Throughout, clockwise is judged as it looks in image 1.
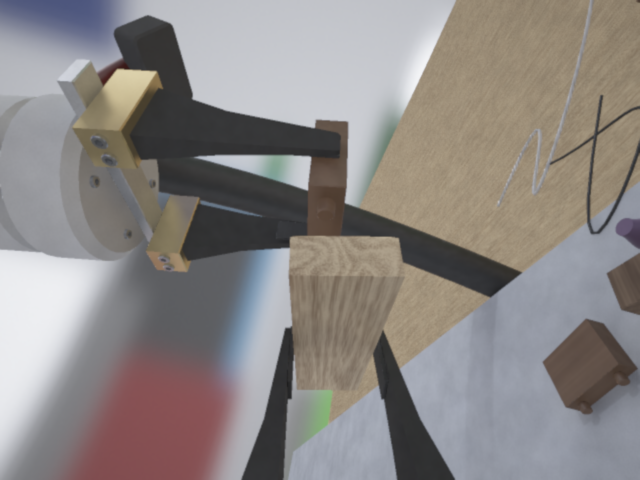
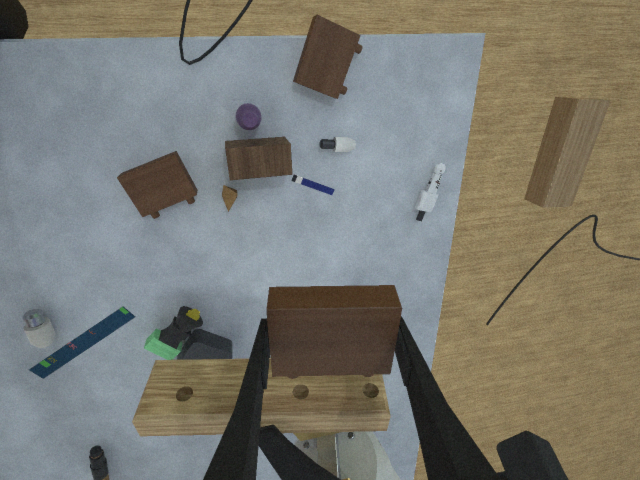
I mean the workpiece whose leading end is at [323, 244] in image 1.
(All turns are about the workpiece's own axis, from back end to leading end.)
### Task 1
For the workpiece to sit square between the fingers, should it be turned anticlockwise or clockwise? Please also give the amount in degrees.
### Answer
0 degrees
